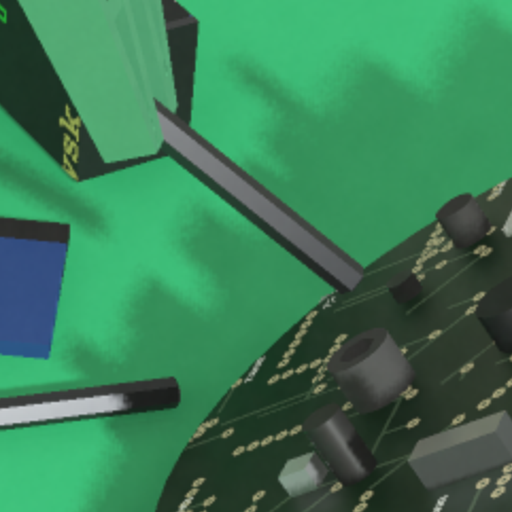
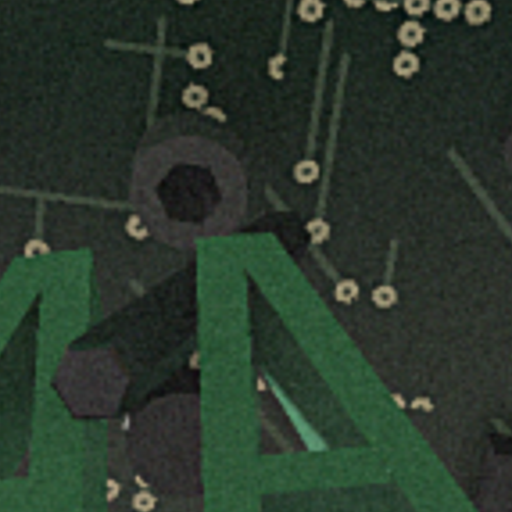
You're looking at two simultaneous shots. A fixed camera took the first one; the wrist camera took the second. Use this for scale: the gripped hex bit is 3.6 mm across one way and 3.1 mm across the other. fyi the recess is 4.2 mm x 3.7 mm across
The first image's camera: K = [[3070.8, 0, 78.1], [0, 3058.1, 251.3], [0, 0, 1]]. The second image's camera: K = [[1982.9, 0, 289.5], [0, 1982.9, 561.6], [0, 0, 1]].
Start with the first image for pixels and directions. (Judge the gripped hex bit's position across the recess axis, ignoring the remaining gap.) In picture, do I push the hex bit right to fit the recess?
No
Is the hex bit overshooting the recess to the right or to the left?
right
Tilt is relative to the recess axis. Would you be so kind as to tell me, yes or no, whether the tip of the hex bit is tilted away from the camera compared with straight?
Yes
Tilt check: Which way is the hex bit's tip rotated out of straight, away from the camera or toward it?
The tip is rotated 6.5° away from the camera.
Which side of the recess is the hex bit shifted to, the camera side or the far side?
The far side, 4.6 mm.
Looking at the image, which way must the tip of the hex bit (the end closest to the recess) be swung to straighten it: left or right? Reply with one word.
left
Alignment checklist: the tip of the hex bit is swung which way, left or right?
right
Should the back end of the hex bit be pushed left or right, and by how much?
Right, 15.2°
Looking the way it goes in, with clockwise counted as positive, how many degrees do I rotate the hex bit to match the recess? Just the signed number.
+13.4
